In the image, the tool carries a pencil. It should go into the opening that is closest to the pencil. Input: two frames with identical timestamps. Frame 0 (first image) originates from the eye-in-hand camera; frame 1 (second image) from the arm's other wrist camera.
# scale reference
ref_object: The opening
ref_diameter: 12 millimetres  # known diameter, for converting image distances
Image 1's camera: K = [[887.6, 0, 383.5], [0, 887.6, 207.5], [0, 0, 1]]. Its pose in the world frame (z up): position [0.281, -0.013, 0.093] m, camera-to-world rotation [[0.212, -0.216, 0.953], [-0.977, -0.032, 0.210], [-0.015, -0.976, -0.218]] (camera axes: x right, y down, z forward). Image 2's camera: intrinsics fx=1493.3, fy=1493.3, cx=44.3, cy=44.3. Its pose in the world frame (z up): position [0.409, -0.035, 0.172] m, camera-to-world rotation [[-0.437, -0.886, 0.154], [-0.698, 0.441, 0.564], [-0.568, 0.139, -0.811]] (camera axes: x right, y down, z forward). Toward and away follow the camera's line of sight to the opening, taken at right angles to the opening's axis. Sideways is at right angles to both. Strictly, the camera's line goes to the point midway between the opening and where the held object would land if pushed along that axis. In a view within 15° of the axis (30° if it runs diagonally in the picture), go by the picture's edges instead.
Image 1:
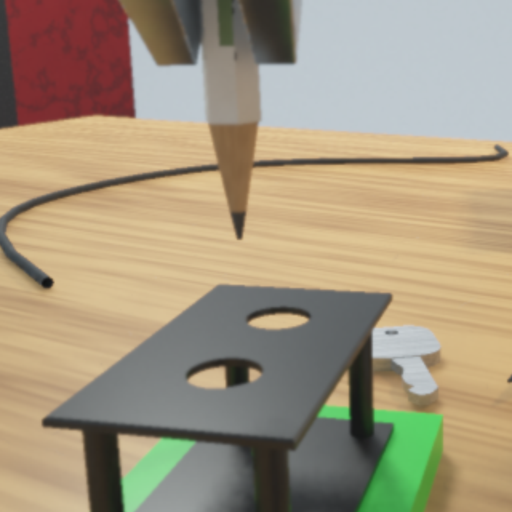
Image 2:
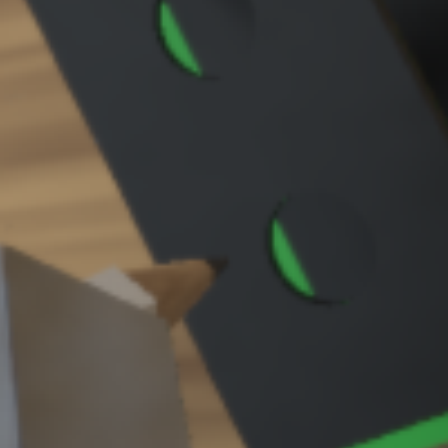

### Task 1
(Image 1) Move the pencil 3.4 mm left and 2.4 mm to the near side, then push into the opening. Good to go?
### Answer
Yes. It's already straight, so go ahead.

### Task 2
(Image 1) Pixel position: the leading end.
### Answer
(239,239)

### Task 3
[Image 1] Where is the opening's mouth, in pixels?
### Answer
(224,372)

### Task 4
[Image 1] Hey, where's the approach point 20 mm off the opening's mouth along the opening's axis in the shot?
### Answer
(217,248)

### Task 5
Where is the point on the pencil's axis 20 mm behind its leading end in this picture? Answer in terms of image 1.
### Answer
(232,109)

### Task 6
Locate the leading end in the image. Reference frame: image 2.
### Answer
(224,260)

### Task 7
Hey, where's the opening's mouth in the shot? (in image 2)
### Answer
(319,247)

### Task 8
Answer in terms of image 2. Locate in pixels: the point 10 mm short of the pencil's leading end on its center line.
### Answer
(168,291)

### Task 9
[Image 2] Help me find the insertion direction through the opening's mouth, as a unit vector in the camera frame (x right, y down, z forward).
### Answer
[0.57, -0.14, 0.81]

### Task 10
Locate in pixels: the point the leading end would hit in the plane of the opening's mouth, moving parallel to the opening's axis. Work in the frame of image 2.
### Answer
(321,208)

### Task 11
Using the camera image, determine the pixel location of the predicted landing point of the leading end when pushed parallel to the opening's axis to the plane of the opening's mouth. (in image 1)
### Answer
(246,364)
